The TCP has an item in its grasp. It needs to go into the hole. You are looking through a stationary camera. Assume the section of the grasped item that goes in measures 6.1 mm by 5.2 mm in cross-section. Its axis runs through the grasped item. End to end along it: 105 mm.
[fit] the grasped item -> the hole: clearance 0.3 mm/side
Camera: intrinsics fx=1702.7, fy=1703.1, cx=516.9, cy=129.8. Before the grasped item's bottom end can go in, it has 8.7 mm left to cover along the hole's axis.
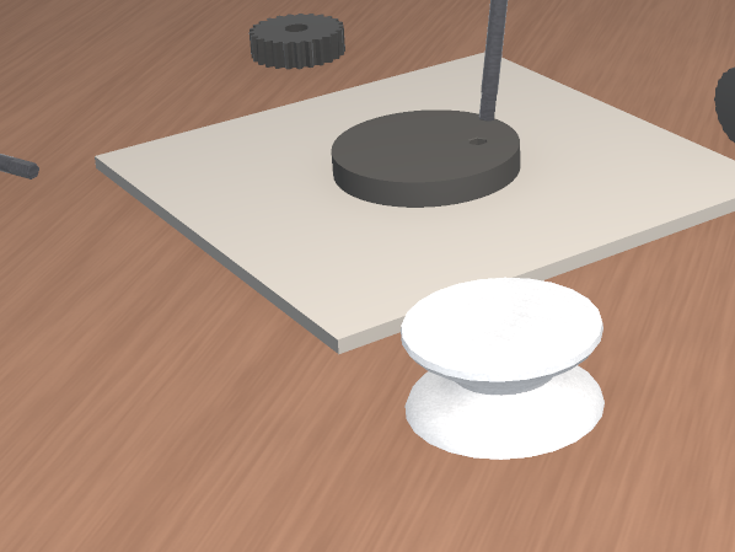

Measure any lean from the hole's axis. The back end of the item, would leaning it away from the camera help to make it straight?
No
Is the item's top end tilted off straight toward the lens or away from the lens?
Away from the lens, 3.6 degrees.
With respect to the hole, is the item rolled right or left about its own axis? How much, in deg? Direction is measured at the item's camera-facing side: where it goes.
Can't tell exactly from this view: probably between 6.0 degrees left and 28.0 degrees right. A closer look or another angle would help.
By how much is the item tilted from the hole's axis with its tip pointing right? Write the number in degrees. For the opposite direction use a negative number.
-8.0
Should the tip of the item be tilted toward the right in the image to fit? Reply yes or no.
yes
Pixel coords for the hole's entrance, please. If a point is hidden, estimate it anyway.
x=477, y=141
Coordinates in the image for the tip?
x=486, y=119
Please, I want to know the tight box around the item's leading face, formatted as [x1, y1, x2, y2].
[478, 116, 493, 121]
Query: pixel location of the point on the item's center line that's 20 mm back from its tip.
x=492, y=65
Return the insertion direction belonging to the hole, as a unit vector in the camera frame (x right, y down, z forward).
[0.03, 0.93, 0.38]
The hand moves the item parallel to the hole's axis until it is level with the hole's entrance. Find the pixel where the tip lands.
x=487, y=141
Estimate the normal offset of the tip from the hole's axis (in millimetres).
3.4
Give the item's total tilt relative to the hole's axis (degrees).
8.8
